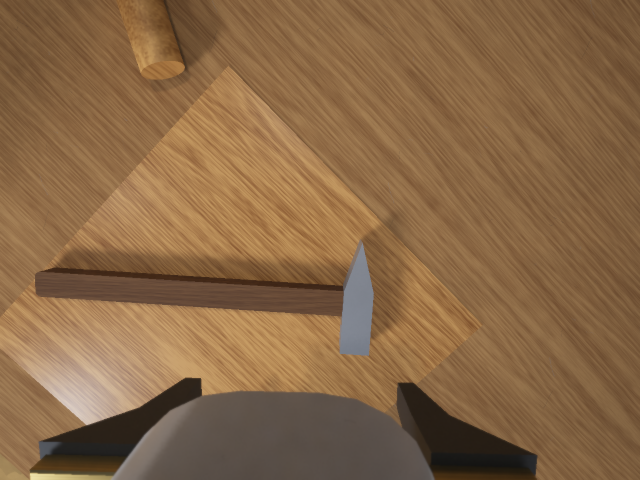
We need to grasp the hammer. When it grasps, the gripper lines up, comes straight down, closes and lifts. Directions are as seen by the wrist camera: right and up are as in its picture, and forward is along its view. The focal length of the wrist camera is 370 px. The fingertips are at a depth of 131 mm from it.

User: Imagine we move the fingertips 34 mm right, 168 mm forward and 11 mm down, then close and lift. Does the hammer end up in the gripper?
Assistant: Yes
